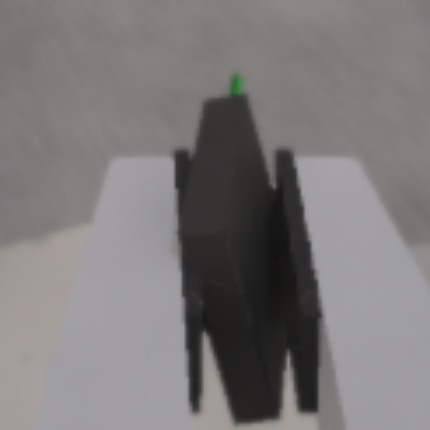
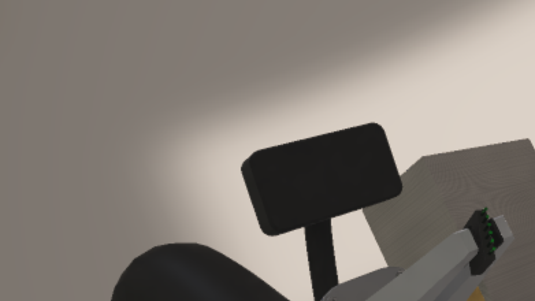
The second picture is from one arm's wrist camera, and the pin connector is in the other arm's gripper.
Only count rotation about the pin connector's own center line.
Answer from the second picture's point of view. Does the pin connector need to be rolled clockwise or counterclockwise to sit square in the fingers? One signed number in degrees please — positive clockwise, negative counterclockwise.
-15.4

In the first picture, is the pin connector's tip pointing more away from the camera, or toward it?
away
